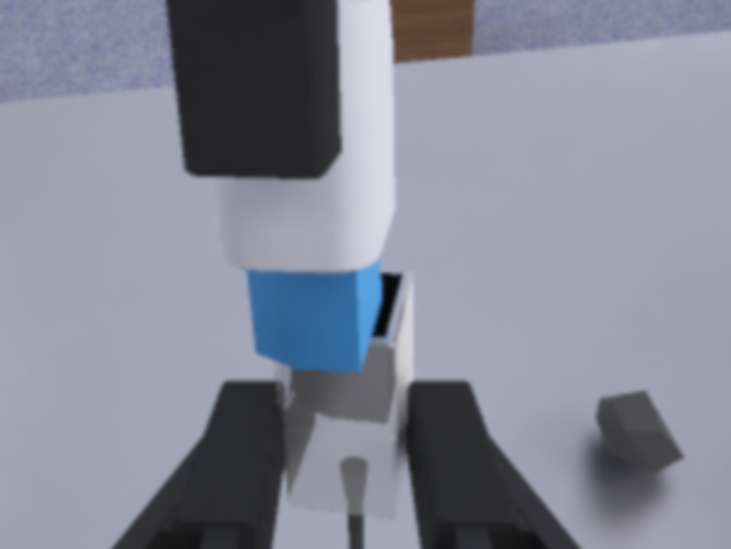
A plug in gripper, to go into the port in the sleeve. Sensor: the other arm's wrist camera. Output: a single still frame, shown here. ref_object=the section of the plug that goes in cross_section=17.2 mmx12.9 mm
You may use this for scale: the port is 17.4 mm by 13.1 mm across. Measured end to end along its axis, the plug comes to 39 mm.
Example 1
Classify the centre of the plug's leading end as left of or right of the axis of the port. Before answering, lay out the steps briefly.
Tip at [319, 331], port at [347, 300]
Gap along the axis ≈ 0.8 mm
Pushed straight in, it lands at [320, 337]
Its miss has a component of 28.8 px left
Scale that way ≈ 7.75 px/mm
Offset = 28.8 / 7.75 = 3.7 mm
So: Left
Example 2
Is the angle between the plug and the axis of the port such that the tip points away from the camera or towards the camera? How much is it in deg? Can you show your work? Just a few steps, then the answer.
Tip at [319, 331]
10 mm back along its center line: [315, 257]
If it were straight, that would be at [315, 258]
The difference has a component of 1.1 px away from the camera
At about 3.76 px/mm, that's 1.1 / 3.76 = 0.3 mm
Its back end leans asin(0.3 / 10) = 2° that way, so its tip points towards the camera
So: 2° towards
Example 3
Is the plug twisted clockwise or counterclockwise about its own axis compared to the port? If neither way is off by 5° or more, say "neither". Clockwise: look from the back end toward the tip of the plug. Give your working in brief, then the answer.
Across its tip, its midline runs from [269, 329] to [371, 334]
Matched to the port, that would run from [269, 328] to [371, 335]
So it's rolled about 1° counterclockwise
So: neither
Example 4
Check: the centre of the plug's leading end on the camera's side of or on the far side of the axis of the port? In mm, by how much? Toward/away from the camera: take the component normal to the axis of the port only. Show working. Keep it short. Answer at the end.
Tip at [319, 331], port at [347, 300]
Gap along the axis ≈ 0.8 mm
Pushed straight in, it lands at [320, 337]
Its miss has a component of 35.4 px towards the camera
Scale that way ≈ 3.99 px/mm
Offset = 35.4 / 3.99 = 8.9 mm
So: 8.9 mm to the camera's side
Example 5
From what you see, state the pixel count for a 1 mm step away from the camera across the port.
3.7
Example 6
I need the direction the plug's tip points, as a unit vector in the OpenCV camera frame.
[0.04, 0.91, 0.41]
